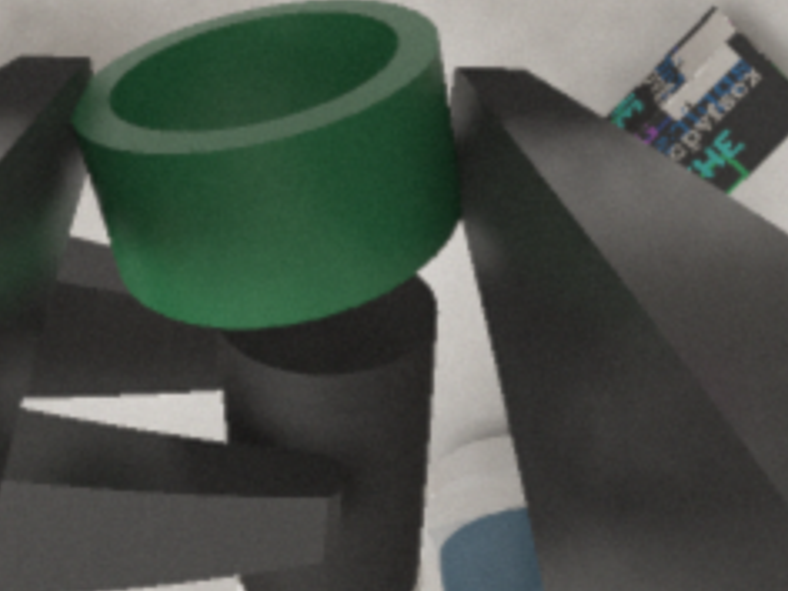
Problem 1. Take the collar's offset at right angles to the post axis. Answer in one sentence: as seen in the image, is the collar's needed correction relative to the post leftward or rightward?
Its needed correction is rightward.

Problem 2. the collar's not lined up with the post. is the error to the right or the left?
to the left

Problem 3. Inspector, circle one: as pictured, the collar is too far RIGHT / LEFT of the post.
Left

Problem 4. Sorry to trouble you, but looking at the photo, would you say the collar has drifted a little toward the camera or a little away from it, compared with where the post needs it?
toward

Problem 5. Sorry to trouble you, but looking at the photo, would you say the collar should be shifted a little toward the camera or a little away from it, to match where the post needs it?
away

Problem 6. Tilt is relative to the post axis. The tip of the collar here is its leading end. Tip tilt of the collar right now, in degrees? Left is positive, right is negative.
-10°

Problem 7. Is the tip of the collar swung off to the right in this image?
Yes.
